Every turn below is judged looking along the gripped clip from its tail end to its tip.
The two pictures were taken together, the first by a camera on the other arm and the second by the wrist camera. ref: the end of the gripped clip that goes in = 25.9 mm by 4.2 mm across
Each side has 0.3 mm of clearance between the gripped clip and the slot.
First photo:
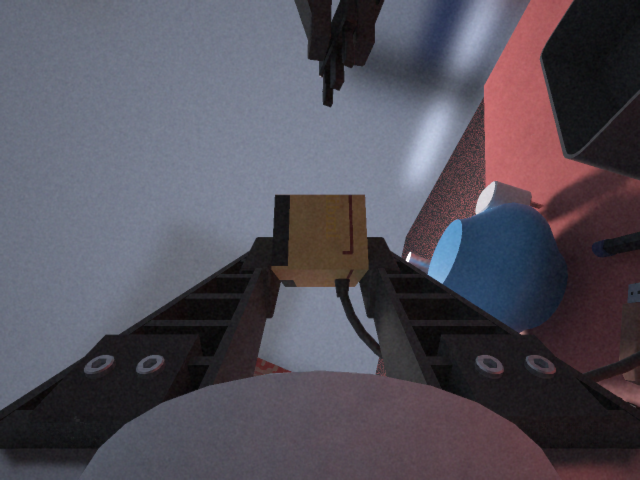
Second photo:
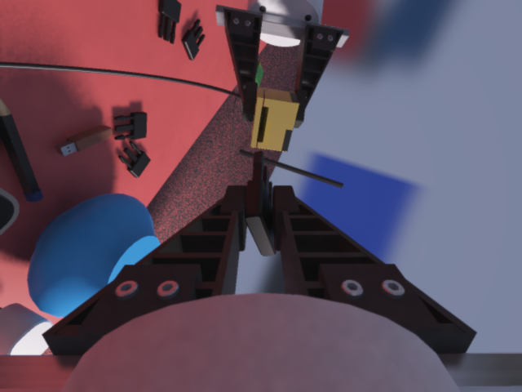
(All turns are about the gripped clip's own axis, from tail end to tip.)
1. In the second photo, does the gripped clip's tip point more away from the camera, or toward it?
away
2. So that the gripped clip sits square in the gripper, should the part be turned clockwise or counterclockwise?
clockwise
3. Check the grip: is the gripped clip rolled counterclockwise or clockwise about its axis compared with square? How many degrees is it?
counterclockwise, 14°
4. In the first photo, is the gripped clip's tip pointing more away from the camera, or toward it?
toward
